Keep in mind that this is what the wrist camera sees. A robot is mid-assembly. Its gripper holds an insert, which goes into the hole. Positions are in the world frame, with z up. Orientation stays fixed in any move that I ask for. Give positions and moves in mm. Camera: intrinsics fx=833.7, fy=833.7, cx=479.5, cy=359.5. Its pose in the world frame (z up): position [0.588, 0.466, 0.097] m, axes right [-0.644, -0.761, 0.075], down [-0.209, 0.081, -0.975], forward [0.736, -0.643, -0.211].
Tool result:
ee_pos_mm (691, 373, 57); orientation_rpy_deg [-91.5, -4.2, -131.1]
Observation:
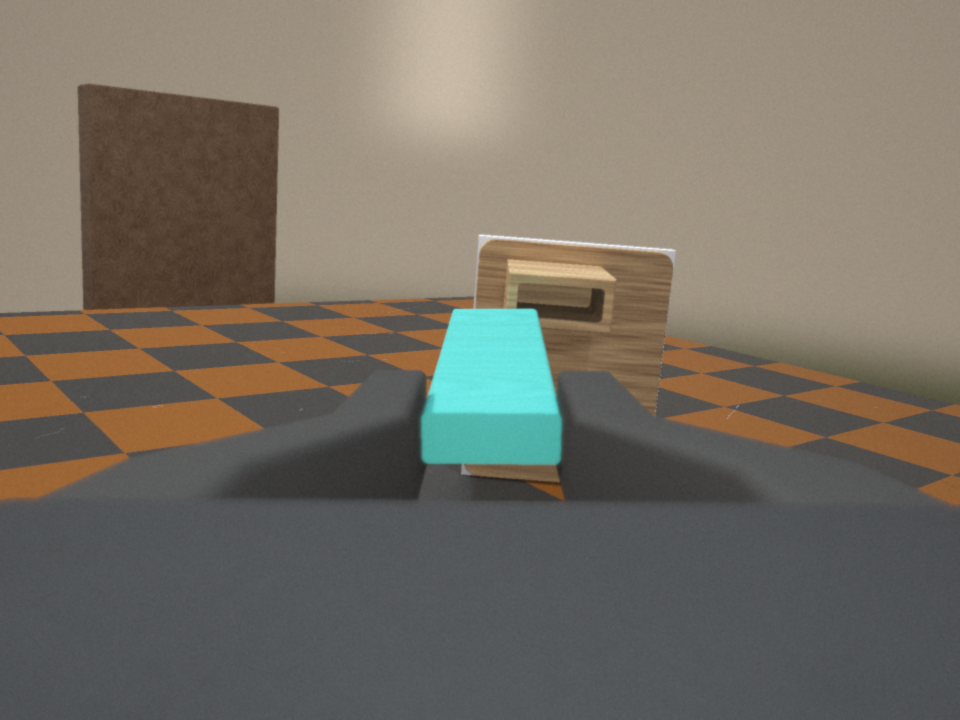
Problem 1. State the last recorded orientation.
[-91.5, -4.2, -131.1]
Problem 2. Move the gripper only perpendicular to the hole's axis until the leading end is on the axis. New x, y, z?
(680, 360, 64)
